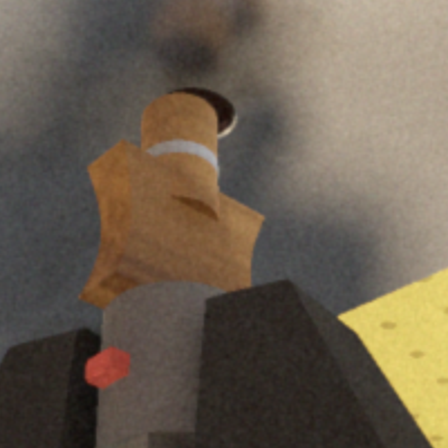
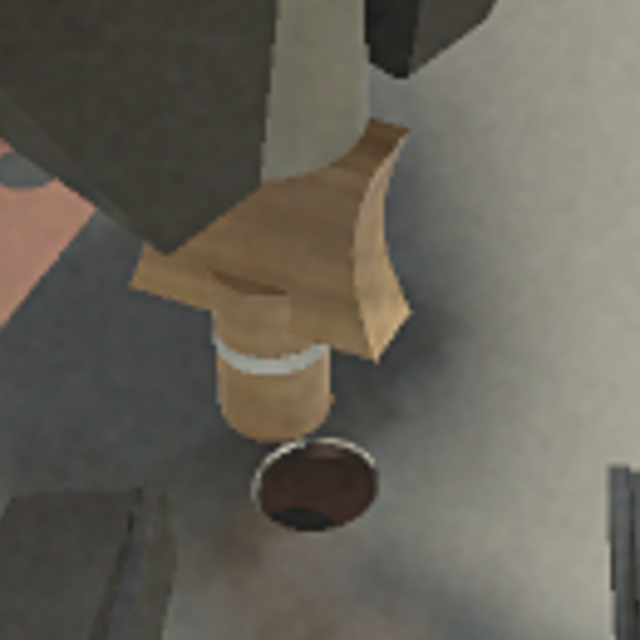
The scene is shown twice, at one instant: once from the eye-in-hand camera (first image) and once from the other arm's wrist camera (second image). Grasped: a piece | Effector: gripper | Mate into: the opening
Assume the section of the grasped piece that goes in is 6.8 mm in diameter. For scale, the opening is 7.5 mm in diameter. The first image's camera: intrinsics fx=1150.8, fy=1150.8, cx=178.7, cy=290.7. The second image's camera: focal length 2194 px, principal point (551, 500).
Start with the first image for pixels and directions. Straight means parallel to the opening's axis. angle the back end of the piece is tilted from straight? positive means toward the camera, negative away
+2°

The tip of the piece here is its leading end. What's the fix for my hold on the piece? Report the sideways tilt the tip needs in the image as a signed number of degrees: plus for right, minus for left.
4°

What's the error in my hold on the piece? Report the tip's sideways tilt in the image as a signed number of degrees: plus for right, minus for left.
-4°

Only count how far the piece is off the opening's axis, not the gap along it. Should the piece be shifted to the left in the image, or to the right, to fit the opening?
It should be shifted to the right.

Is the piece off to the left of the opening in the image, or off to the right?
It's off to the left.

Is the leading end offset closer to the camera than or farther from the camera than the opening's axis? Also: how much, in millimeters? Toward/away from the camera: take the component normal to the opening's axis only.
closer, 4 mm

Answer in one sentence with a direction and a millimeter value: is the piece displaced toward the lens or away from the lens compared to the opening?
It is displaced 4 mm toward the lens.

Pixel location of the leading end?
(179, 117)

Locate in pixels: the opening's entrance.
(195, 115)

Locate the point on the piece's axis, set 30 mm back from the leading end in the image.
(175, 415)

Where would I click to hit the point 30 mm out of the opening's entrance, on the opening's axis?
(166, 401)

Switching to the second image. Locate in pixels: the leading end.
(276, 405)

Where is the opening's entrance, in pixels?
(316, 484)

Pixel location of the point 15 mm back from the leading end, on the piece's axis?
(264, 212)

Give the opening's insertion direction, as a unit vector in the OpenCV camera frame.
[0.01, 0.66, 0.75]

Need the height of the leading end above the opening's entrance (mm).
4 mm

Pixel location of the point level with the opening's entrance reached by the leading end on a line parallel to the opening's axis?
(282, 445)

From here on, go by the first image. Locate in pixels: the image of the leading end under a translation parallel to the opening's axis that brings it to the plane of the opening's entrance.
(182, 87)
